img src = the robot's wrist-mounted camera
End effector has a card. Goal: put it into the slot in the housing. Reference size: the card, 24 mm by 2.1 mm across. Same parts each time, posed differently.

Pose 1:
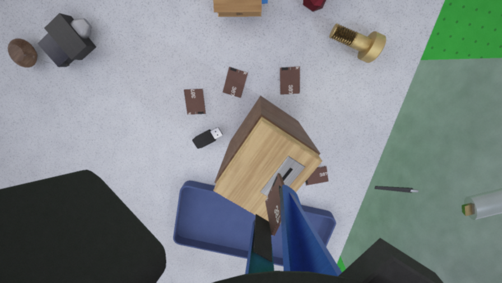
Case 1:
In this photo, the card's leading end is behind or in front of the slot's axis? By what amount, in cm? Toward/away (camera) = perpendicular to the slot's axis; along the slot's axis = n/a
in front, 0.7 cm
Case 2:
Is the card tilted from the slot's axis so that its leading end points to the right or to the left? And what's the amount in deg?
left, 5°
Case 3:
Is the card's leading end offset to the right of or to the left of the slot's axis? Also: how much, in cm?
left, 0.8 cm
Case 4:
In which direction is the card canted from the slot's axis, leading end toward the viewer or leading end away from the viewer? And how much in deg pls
toward, 3°
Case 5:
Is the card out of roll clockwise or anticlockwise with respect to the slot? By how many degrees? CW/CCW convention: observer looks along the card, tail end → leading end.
anticlockwise, 14°
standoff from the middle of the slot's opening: 2.0 cm

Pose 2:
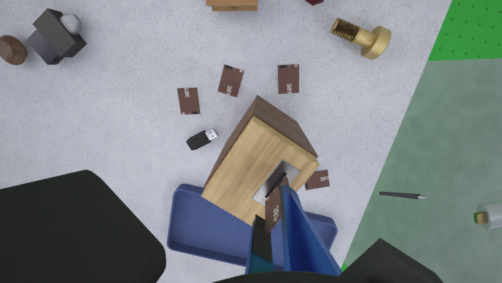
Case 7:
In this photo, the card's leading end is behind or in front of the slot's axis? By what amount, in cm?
0.0 cm
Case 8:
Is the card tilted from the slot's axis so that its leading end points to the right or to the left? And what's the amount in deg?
0°
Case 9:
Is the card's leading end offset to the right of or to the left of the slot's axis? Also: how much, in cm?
0.0 cm
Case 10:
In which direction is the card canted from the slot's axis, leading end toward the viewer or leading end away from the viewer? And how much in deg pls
0°
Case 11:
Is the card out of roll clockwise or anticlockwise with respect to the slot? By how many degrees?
0°
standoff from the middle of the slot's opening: 0.5 cm

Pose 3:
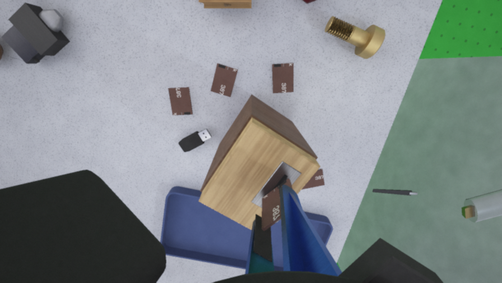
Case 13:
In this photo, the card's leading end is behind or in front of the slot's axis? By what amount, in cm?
0.0 cm
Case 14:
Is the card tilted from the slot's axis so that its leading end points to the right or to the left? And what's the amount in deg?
right, 3°
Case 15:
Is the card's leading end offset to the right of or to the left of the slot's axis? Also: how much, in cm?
0.0 cm
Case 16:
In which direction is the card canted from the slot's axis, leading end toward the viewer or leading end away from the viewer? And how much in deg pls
away, 1°
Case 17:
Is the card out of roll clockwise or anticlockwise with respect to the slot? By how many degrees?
clockwise, 14°
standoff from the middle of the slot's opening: 0.1 cm

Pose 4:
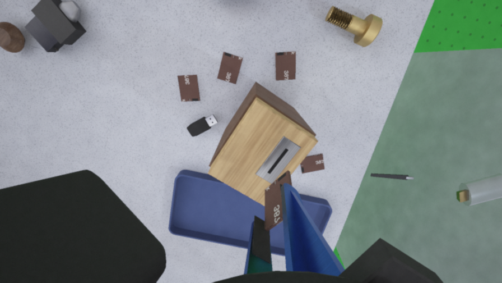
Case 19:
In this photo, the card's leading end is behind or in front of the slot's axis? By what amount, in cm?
behind, 0.3 cm
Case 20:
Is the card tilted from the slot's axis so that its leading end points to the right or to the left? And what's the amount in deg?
right, 5°
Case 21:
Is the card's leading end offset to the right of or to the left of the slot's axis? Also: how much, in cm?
left, 0.3 cm
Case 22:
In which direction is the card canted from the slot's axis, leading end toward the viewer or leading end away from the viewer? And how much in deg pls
toward, 15°
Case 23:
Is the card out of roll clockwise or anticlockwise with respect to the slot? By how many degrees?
clockwise, 4°
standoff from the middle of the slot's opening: 2.3 cm

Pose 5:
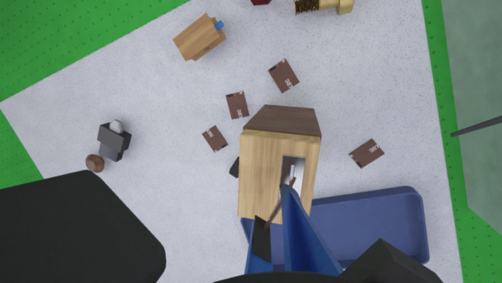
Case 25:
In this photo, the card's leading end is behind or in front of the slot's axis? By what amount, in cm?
behind, 0.2 cm
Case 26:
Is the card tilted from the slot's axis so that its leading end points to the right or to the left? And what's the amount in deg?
right, 11°
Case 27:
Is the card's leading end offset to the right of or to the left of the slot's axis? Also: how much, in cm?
left, 0.2 cm
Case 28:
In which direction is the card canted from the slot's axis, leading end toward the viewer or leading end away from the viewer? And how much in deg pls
toward, 1°
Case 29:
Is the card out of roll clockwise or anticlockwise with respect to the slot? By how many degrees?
clockwise, 22°
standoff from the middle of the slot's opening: 1.0 cm

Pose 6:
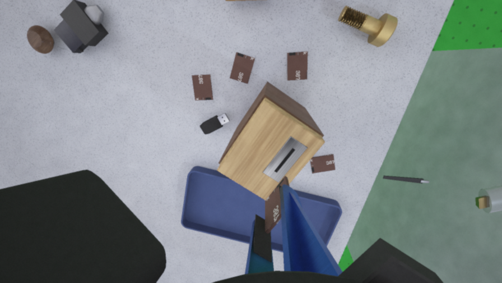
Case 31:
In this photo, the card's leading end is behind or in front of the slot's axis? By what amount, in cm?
behind, 0.9 cm
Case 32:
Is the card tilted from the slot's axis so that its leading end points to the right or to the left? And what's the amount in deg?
left, 2°
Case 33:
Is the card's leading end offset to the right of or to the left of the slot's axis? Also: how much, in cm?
left, 0.8 cm
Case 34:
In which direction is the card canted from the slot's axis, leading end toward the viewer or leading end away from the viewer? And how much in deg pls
away, 2°
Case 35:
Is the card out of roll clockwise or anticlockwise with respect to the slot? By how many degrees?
0°
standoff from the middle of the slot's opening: 2.7 cm

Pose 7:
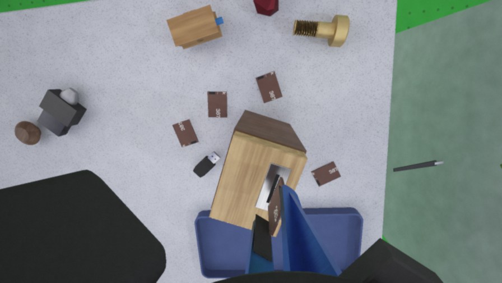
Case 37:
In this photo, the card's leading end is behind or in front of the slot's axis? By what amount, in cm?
in front, 0.3 cm
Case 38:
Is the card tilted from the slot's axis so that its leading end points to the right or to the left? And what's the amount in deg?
left, 1°
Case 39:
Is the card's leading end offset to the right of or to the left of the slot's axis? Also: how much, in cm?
right, 0.1 cm
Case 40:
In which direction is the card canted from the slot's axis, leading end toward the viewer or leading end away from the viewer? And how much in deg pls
away, 2°
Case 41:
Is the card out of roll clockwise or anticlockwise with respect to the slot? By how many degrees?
clockwise, 2°
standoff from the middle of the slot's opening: 1.1 cm

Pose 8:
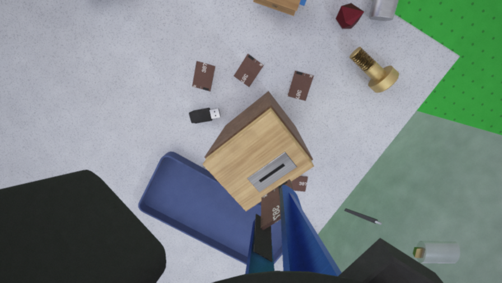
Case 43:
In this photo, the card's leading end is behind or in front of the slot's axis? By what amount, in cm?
0.0 cm
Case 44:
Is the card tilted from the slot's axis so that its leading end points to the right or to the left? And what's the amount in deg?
0°
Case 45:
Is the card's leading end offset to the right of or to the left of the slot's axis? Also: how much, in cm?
right, 0.2 cm
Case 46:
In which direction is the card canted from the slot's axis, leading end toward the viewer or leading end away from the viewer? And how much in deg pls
0°
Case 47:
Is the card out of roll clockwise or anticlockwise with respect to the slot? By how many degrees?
clockwise, 1°
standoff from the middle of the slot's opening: 2.5 cm
